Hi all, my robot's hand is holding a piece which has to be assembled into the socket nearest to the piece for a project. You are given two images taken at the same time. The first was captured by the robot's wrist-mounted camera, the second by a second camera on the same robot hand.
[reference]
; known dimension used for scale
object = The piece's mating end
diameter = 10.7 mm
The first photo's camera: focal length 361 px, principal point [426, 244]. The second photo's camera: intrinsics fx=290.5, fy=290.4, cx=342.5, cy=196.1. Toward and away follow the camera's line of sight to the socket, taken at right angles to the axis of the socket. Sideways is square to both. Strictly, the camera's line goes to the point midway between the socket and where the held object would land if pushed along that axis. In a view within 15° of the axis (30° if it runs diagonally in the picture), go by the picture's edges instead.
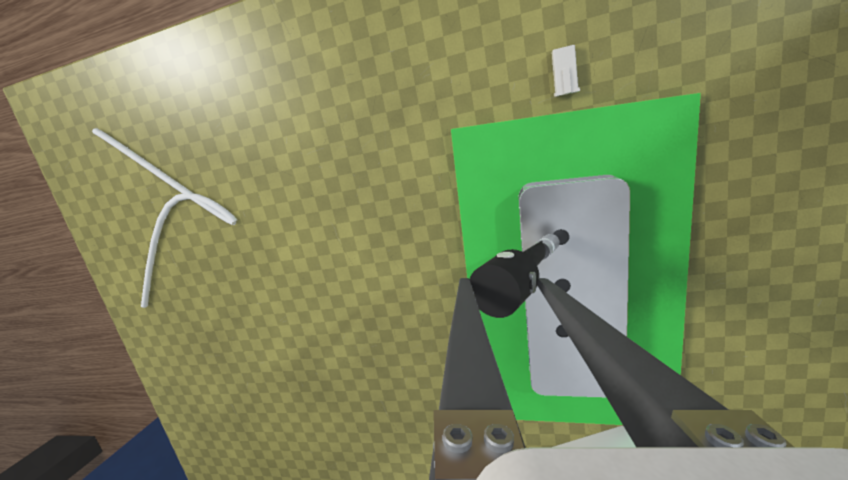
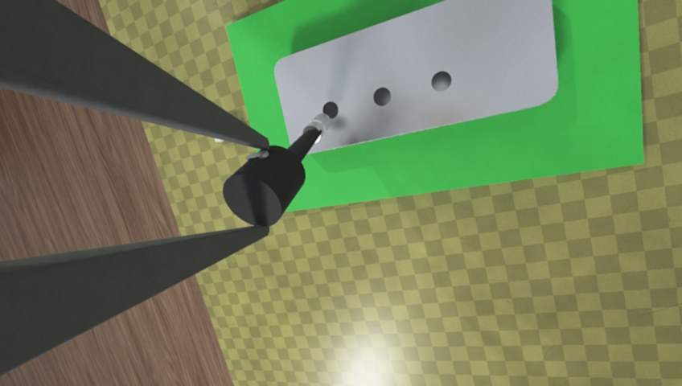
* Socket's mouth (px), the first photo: [560, 237]
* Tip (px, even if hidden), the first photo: [551, 241]
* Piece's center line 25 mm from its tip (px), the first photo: [538, 252]
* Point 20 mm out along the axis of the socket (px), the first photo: [565, 246]
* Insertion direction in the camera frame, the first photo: [0.21, -0.30, 0.93]
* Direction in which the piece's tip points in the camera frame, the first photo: [0.56, -0.26, 0.79]
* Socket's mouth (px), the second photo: [330, 110]
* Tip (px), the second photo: [323, 121]
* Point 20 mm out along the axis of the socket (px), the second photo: [318, 108]
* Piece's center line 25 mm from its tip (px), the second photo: [309, 137]
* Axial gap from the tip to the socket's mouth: 13 mm
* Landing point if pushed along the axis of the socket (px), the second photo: [330, 121]
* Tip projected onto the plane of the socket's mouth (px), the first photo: [548, 236]

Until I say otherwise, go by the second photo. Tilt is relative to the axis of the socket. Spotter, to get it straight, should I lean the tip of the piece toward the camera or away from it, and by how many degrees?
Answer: Toward the camera, 4.7°

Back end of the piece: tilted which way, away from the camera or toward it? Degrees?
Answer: Toward the camera, 4.7°

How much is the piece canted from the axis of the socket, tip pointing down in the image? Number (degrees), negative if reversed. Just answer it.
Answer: -21.5

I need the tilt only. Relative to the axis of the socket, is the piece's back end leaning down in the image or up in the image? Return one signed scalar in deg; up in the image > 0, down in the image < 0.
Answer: -21.5
